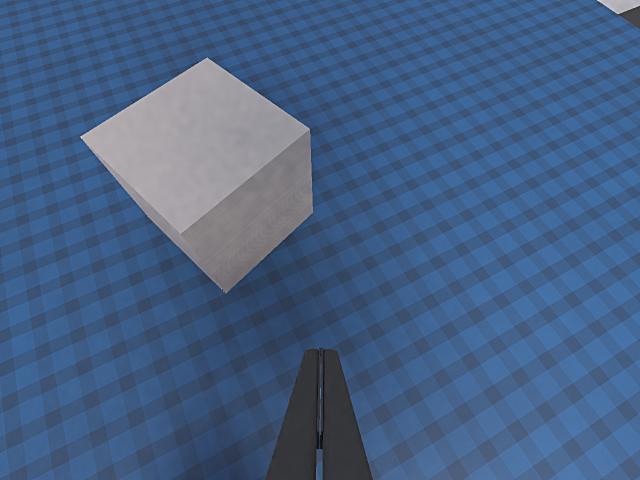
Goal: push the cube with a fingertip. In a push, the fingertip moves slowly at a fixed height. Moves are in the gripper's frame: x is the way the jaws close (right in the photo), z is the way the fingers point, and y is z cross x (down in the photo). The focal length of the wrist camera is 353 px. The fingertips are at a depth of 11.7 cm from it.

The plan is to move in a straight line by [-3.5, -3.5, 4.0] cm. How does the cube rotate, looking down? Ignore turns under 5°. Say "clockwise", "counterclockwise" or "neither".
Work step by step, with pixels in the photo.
The push goes from [321, 355] to [236, 216].
In the photo, it goes mostly up.
The center of mass is at [216, 181].
The push's line passes through the center of mass.
Pushing up, through the center of mass, slides it with almost no turn.
Answer: neither
